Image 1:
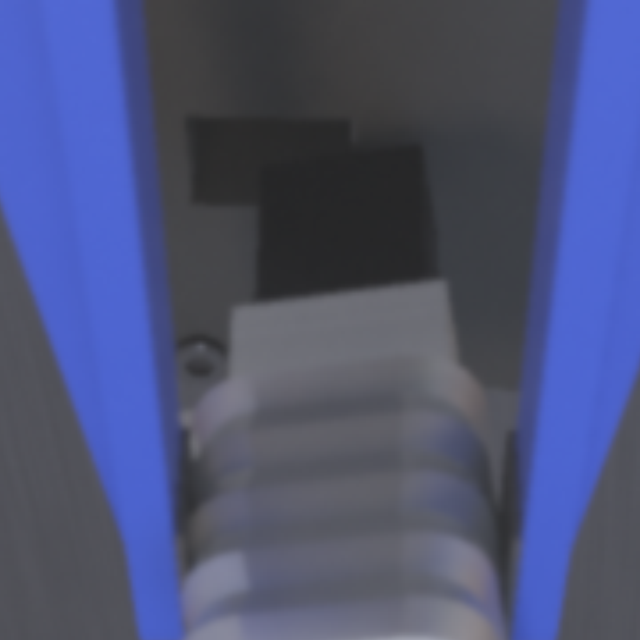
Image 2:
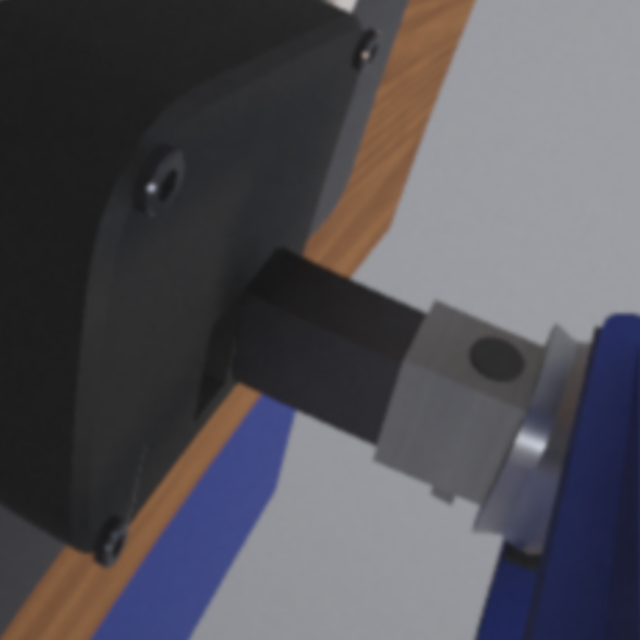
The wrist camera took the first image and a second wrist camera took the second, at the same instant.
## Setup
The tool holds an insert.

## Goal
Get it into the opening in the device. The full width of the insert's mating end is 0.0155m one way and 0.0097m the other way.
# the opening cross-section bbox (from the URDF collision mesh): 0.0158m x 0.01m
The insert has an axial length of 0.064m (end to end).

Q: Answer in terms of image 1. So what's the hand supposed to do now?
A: Turn the insert 10.8° clockwise, as seen from its tail end. Shift the insert 7.7 mm left and 1.1 mm to the near side. Then guide it straight in.
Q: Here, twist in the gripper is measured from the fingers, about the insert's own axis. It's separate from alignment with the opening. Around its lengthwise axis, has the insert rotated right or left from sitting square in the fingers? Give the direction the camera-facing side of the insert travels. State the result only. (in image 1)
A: Left
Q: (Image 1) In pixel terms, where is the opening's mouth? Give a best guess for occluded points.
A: [270, 163]
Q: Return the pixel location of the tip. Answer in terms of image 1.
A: [350, 194]
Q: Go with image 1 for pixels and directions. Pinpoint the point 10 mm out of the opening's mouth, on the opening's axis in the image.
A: [267, 232]
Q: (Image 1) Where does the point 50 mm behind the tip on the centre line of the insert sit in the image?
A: [348, 590]
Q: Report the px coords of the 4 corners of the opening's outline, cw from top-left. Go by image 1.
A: [184, 116], [353, 119], [351, 208], [190, 204]
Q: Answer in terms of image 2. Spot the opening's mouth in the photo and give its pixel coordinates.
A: [218, 356]
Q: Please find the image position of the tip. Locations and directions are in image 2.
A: [252, 312]
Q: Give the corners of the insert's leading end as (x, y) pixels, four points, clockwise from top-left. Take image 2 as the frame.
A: [276, 248], [261, 330], [230, 375], [242, 291]
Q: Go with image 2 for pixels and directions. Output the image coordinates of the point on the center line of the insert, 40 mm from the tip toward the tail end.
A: [547, 442]
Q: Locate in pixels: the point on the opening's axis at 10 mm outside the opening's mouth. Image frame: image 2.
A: [287, 390]
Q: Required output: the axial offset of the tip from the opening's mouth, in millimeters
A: 2.7 mm
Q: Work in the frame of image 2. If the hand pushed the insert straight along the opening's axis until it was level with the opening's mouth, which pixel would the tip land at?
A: [233, 303]
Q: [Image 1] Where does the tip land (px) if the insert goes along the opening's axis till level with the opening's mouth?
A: [350, 176]
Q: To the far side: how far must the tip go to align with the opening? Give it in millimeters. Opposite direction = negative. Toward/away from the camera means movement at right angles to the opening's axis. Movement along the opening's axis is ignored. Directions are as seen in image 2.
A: 3.7
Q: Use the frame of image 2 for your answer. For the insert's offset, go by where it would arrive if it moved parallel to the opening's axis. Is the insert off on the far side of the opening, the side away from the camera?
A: No
